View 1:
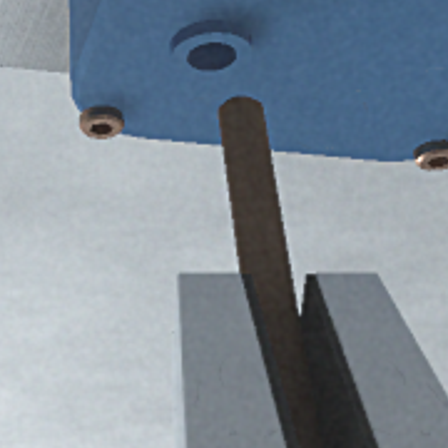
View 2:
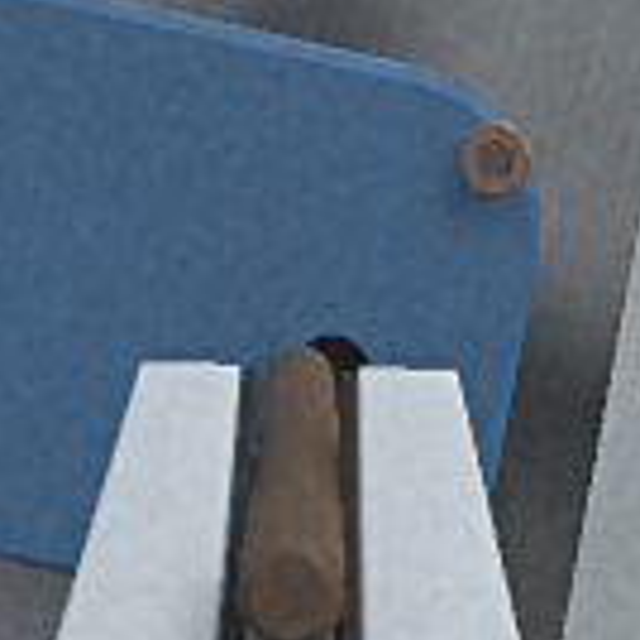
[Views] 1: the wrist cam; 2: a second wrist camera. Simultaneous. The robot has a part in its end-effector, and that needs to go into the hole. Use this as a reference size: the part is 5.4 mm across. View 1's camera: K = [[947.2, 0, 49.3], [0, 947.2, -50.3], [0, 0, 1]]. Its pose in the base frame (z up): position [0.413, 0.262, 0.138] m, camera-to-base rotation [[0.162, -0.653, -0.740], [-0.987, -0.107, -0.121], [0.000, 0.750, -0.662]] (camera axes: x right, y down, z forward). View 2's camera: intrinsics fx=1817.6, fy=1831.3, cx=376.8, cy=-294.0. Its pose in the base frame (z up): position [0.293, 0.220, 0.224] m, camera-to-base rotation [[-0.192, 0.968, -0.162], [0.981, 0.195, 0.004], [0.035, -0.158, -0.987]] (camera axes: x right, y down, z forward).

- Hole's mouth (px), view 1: (211, 57)
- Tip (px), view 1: (239, 104)
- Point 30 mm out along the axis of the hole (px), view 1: (245, 299)
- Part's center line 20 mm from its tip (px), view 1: (264, 268)
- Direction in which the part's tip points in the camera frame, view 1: [0.00, -0.75, 0.66]
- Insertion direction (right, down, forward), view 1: [0.00, -0.75, 0.66]
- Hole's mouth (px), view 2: (332, 373)
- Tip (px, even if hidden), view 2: (298, 380)
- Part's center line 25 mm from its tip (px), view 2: (295, 461)
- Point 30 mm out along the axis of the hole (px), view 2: (336, 468)
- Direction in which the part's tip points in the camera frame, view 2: [-0.04, 0.16, 0.99]
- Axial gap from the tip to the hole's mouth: 6.4 mm
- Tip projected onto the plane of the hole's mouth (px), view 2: (299, 363)
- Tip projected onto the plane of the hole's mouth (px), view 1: (232, 60)

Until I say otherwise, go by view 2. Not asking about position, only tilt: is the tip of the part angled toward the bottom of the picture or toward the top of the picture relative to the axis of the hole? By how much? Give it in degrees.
0°

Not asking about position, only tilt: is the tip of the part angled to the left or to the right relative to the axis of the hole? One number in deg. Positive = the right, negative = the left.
0
